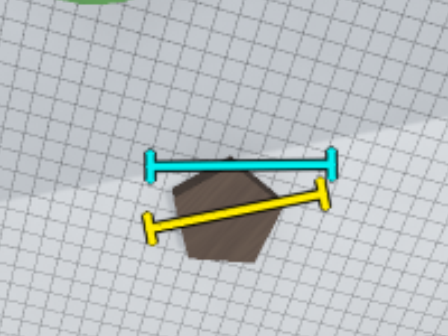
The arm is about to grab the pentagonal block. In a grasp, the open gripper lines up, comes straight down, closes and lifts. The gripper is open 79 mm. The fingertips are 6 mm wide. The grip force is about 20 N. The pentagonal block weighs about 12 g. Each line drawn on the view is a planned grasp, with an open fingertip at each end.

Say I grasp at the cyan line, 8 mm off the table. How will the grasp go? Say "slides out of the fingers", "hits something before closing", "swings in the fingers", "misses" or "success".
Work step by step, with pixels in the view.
Open fingertips: (150, 166) and (331, 164)
Way in: clear.
The fingers overlap it by 5 mm from their tips.
They meet a corner or a slope.
That's too steep for friction to hold.
Answer: slides out of the fingers
